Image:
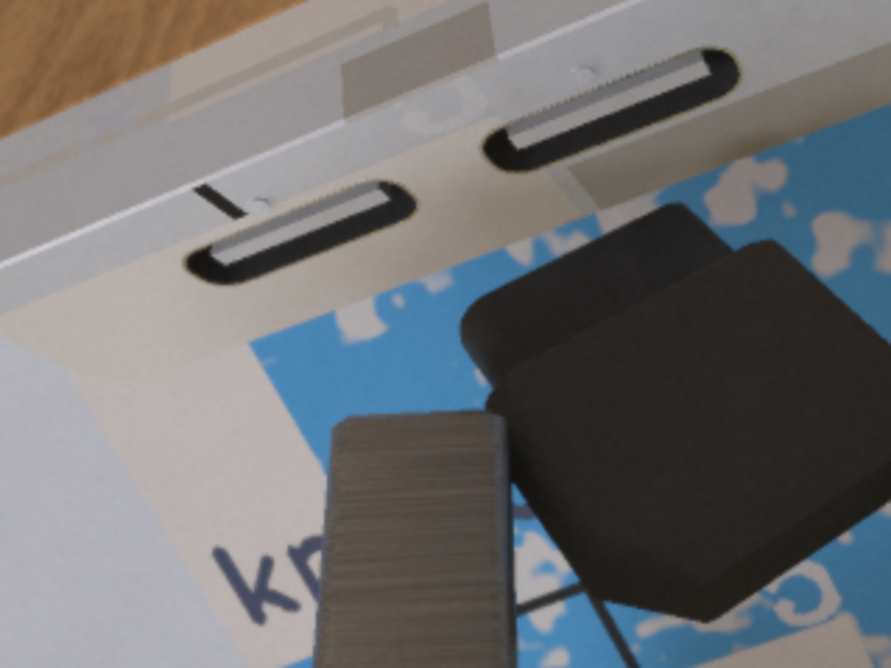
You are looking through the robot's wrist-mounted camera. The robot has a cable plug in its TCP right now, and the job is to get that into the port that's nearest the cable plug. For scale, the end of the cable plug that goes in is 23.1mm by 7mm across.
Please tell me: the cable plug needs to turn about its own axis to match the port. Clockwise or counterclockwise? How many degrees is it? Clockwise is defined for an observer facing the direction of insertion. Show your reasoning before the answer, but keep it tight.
Across its leading end, its midline runs from (458, 335) to (687, 219)
Matched to the port, that would run from (476, 367) to (678, 183)
So it's rolled about 25° clockwise
Answer: counterclockwise, 25°
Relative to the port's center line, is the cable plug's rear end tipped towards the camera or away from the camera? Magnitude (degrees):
towards, 9°
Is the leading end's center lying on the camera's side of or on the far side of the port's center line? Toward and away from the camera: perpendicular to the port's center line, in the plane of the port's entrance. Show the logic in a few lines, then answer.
Leading end at (578, 274), port at (609, 113)
Gap along the axis ≈ 11.8 mm
Pushed straight in, it lands at (557, 162)
Its miss has a component of 37.8 px away from the camera
Scale that way ≈ 6.64 px/mm
Offset = 37.8 / 6.64 = 5.7 mm
Answer: far side
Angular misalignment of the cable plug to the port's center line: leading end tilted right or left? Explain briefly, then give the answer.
Leading end at (578, 274)
20 mm back along its center line: (726, 442)
If it were straight, that would be at (621, 506)
The difference has a component of 115.1 px right
At about 13.56 px/mm, that's 115.1 / 13.56 = 8.5 mm
Its rear end leans asin(8.5 / 20) = 25° that way, so its leading end points left
Answer: left
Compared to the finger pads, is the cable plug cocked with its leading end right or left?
left
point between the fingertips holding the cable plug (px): (705, 431)
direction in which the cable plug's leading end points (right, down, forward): [-0.53, -0.53, 0.66]
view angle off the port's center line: 53°
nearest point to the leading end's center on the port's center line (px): (635, 227)
